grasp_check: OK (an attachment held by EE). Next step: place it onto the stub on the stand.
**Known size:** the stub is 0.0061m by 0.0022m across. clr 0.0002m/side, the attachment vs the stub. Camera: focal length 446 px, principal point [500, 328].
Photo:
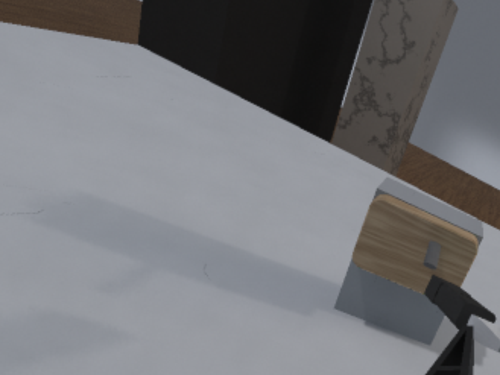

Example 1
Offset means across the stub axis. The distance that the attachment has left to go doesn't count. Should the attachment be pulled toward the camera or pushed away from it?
pulled
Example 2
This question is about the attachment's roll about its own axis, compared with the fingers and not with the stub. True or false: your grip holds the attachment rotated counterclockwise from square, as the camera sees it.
False
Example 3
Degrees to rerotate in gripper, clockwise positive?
-28°
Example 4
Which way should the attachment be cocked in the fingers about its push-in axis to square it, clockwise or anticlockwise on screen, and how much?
anticlockwise, 28°
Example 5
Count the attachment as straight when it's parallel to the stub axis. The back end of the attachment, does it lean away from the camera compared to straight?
No
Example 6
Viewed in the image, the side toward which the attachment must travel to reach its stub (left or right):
Left
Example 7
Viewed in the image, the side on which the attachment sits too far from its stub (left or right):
Right
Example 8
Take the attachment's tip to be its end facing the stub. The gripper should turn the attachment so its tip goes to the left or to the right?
So the tip goes to the right.
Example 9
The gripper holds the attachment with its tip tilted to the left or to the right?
The tip is tilted to the left.
